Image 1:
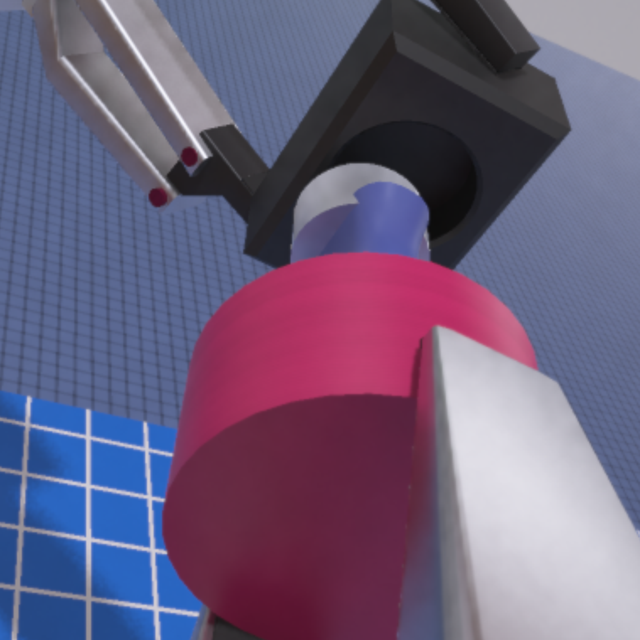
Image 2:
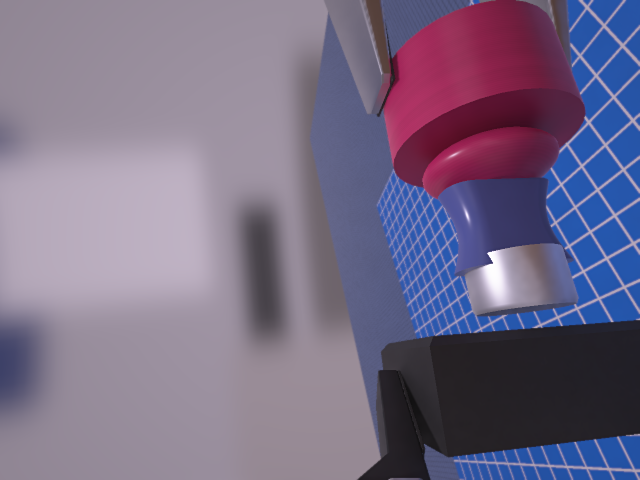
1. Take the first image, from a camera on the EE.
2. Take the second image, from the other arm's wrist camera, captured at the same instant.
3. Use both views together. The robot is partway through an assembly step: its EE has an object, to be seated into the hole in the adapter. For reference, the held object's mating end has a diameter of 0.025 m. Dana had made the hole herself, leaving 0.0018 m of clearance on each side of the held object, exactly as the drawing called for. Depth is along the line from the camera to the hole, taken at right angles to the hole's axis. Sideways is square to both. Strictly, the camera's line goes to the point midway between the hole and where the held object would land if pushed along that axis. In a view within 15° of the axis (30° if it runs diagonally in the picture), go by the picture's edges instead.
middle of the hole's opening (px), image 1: (402, 190)
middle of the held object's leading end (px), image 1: (359, 216)
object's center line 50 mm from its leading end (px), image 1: (361, 398)
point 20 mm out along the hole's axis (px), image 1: (406, 251)
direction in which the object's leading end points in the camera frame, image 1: [0.05, -0.60, 0.80]
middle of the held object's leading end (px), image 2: (523, 310)
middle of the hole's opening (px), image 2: (492, 333)
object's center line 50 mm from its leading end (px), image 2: (480, 145)
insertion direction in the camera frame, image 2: [0.08, 0.95, -0.31]
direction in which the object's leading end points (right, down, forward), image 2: [0.09, 0.95, -0.31]
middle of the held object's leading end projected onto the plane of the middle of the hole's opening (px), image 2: (528, 329)
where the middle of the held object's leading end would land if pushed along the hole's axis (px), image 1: (359, 201)

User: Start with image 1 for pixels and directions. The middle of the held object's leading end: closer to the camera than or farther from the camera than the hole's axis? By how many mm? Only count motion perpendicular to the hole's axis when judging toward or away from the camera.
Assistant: farther, 2.4 mm

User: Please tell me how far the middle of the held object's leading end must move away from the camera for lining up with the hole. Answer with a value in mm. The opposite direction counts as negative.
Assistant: -2.4

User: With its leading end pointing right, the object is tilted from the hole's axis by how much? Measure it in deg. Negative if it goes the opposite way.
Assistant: 0

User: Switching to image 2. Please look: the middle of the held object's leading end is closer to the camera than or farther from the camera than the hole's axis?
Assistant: closer

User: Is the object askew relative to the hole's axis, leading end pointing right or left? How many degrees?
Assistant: right, 1°

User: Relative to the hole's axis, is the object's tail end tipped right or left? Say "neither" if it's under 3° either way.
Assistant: neither
